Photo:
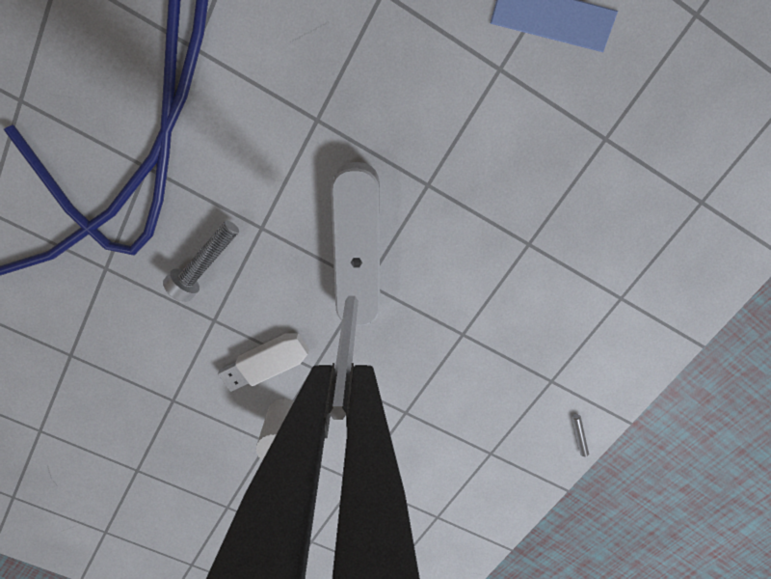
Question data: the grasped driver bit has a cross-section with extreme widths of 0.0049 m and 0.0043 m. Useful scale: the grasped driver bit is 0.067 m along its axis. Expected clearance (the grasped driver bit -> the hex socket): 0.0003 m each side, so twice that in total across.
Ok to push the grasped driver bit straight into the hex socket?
Yes. It's lined up and straight, so push it straight in.
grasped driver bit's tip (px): [351, 300]
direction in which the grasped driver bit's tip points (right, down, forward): [0.00, -0.40, 0.92]
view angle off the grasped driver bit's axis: 26 degrees
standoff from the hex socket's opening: 37.9 mm
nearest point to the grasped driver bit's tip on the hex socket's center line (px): [351, 300]
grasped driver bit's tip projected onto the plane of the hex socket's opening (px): [356, 262]
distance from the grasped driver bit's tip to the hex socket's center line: 0.1 mm
